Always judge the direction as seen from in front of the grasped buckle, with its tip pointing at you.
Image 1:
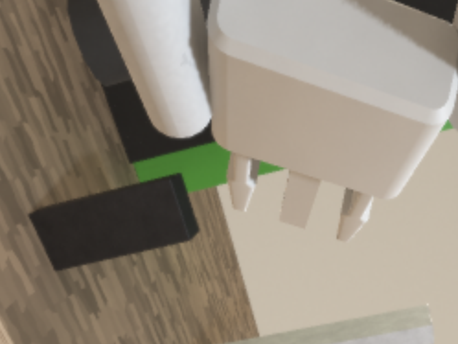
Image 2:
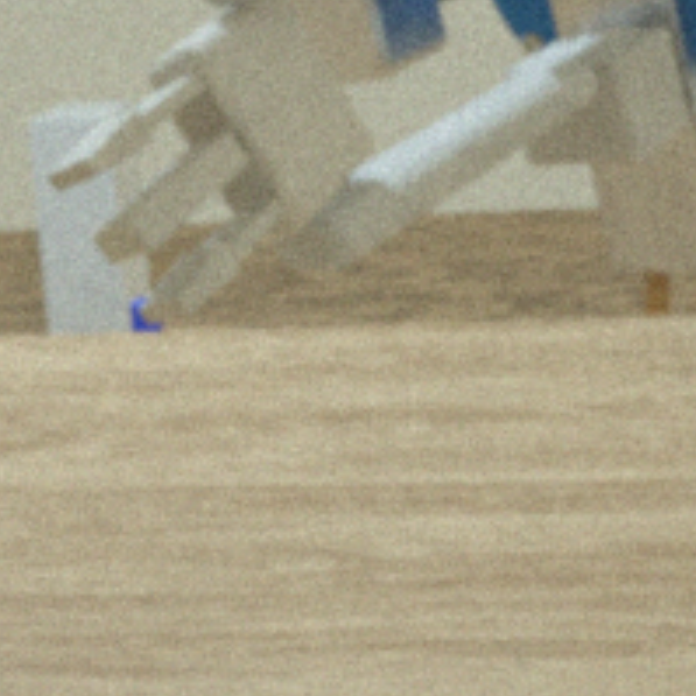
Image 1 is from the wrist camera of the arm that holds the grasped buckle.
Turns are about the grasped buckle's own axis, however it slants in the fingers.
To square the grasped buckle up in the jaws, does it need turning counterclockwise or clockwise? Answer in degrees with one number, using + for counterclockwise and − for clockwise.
-12
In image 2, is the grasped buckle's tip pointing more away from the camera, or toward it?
Toward
